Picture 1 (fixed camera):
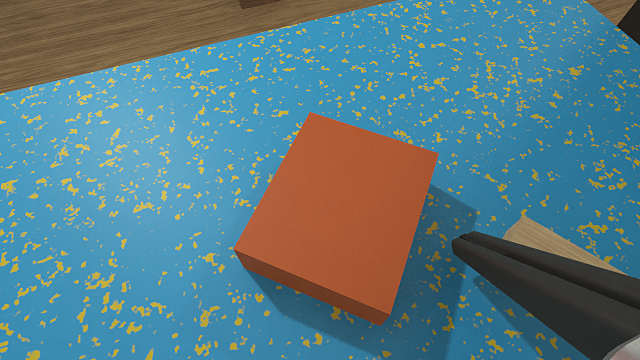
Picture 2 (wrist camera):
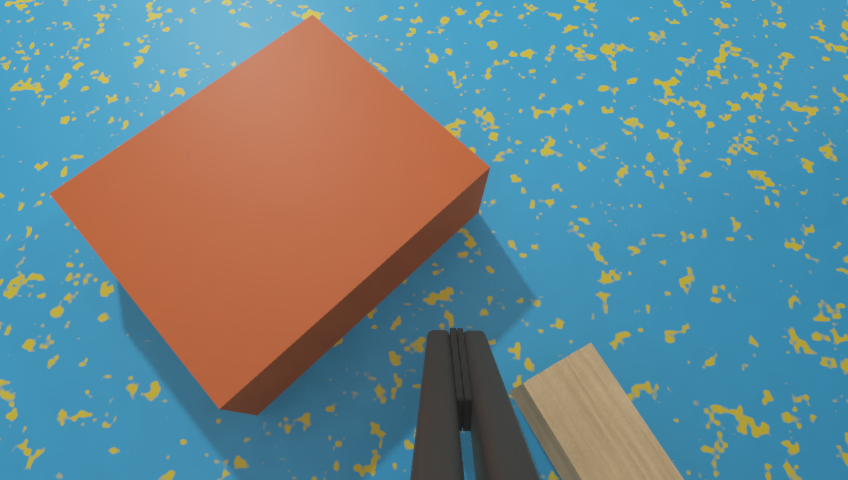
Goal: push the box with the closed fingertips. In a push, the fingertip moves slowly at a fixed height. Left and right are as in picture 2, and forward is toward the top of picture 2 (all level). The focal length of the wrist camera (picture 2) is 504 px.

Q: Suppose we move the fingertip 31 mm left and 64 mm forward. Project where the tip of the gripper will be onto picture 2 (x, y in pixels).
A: [358, 146]

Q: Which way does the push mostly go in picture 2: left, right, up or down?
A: up

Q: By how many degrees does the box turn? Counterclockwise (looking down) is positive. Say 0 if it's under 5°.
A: 33

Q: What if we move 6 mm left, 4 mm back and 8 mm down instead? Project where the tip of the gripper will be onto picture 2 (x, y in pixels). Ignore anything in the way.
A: [434, 359]

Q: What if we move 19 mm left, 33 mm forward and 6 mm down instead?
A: [392, 240]

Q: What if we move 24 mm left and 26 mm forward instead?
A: [375, 253]
